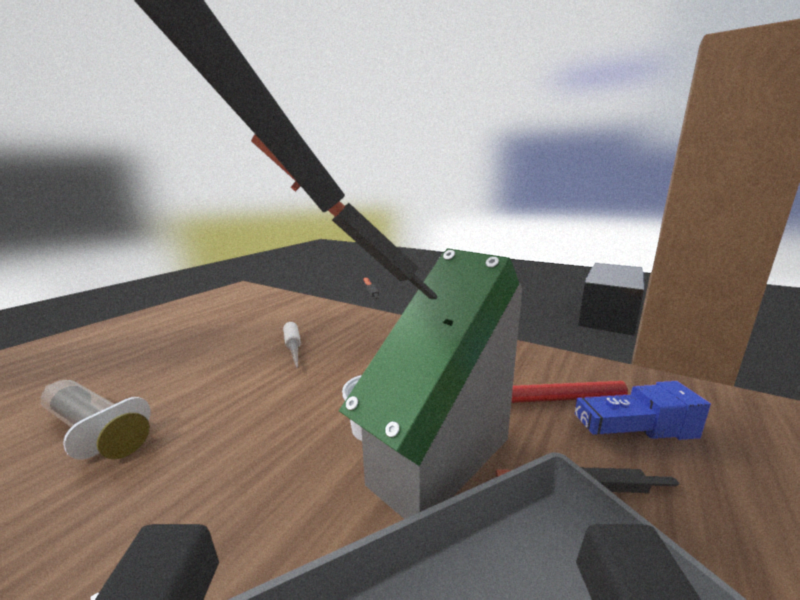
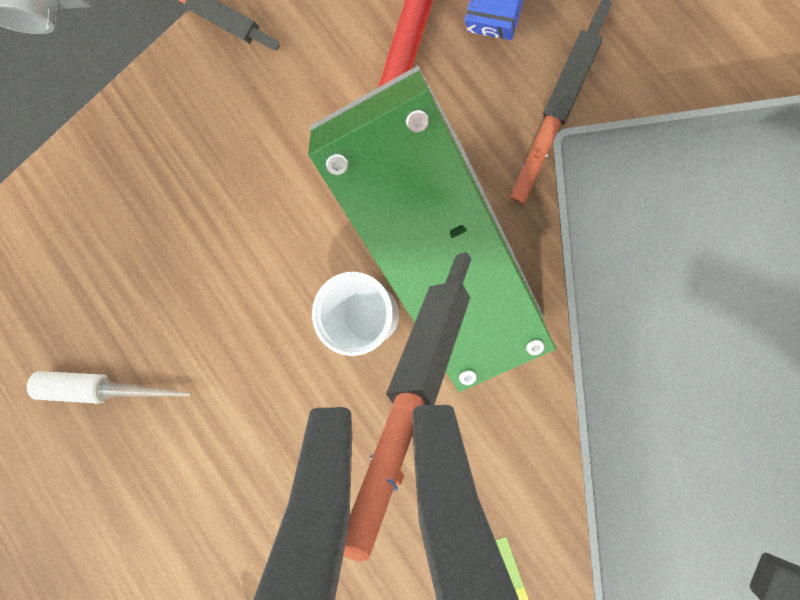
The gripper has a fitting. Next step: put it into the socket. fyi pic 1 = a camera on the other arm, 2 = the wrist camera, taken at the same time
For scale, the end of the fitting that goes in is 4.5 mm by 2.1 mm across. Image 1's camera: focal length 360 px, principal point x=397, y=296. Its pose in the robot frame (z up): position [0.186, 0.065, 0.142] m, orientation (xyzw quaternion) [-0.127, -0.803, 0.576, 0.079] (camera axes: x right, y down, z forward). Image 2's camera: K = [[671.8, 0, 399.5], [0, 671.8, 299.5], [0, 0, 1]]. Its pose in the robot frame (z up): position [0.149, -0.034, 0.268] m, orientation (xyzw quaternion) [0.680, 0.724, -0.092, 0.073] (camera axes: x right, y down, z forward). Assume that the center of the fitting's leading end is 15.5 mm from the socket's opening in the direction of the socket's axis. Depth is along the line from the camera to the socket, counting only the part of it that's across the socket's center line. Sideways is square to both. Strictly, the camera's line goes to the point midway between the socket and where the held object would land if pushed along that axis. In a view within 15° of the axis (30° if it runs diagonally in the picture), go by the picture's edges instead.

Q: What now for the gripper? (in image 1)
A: Tilt the fitting's rear end 13.2 degrees right and 20.8 degrees closer to the camera, pivoting on its tip. Move the fitting 0.8 mm left and 0.9 mm closer to the camera. Then guide it straight in.
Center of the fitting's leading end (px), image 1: x=435, y=298
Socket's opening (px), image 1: x=448, y=322
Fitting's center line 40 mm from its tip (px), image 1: x=359, y=228
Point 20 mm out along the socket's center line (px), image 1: x=429, y=293
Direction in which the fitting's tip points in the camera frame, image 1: [0.71, 0.62, 0.34]
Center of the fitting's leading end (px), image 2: x=463, y=254
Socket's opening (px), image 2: x=457, y=231
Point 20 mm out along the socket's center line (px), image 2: x=469, y=266
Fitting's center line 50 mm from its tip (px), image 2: x=407, y=405
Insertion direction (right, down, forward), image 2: [-0.07, -0.54, 0.84]
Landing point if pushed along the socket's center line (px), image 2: x=455, y=228
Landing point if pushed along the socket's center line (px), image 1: x=449, y=319

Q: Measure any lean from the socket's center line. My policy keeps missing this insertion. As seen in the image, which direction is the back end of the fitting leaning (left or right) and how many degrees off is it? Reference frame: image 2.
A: Left, 24.1 degrees

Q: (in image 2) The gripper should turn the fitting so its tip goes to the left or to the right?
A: So the tip goes to the left.
